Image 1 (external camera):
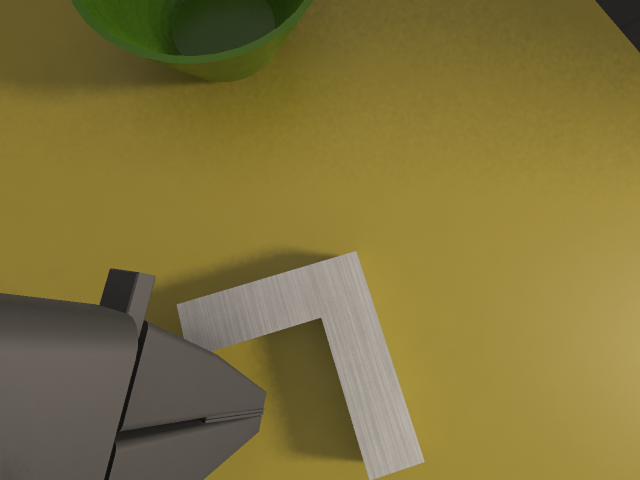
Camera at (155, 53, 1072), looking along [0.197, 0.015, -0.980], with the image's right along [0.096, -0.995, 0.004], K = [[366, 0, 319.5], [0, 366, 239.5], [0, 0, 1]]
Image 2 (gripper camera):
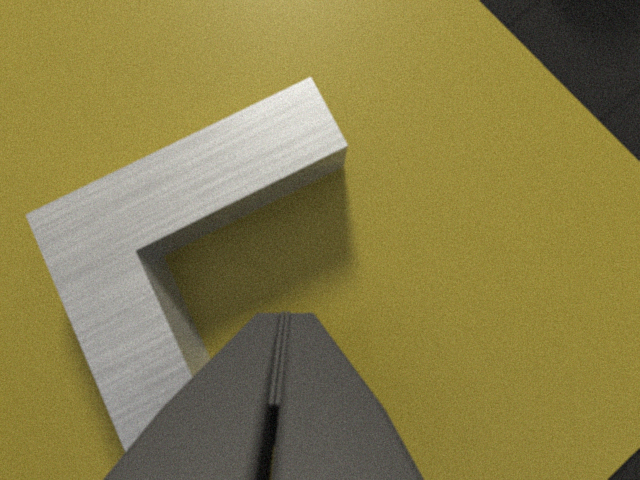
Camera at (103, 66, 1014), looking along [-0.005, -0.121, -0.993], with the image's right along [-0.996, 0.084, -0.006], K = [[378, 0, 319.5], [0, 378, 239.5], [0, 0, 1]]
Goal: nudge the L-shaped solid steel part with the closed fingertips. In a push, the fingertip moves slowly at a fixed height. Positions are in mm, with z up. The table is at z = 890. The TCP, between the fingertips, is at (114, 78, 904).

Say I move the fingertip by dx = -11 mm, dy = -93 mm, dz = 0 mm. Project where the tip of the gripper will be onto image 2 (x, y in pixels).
(301, 27)

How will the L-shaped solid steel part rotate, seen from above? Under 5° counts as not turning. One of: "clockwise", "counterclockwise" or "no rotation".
counterclockwise
